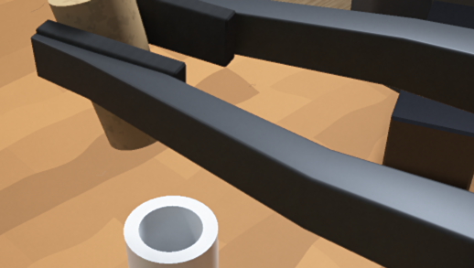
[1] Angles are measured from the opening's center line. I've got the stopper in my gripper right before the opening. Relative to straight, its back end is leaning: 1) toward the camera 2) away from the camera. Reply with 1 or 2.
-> 2

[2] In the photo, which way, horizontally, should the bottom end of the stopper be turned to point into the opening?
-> Left

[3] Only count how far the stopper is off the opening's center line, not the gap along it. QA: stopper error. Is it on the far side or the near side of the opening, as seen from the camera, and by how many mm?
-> Far side, 4 mm

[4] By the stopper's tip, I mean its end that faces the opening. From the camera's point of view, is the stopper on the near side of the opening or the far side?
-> The far side.

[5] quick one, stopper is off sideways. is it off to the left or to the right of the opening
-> to the left

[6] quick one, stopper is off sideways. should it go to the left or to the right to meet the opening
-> to the right

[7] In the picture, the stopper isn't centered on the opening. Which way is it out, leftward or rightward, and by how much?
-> Leftward, 7 mm
